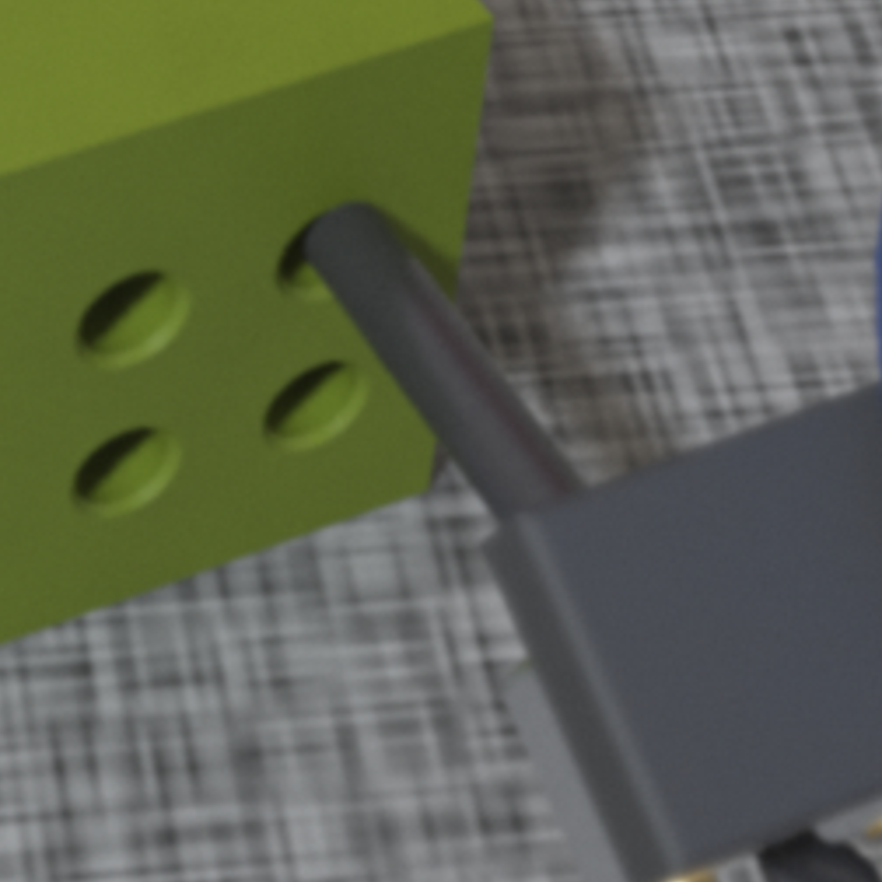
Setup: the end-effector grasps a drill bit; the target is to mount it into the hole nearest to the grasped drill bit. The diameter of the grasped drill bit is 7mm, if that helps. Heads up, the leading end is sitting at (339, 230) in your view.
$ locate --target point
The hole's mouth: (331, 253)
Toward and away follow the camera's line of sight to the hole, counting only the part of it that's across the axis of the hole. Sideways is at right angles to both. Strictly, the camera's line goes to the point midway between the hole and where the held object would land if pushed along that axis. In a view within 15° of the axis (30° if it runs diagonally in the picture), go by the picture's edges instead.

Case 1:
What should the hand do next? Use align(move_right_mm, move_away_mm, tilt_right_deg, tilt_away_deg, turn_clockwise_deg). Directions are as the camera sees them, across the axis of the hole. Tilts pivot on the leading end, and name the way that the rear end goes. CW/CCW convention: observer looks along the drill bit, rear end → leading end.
align(-1.6, 2.1, 1, 3, 0)

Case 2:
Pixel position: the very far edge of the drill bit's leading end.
(353, 249)

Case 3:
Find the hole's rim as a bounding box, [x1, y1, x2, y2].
[284, 211, 378, 294]

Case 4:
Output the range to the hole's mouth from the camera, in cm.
29.1 cm

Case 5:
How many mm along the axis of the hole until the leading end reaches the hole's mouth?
0.3 mm

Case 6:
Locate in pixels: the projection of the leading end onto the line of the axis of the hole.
(333, 255)

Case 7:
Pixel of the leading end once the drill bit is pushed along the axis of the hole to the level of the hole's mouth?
(338, 228)

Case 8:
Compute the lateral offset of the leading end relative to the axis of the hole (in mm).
2.6
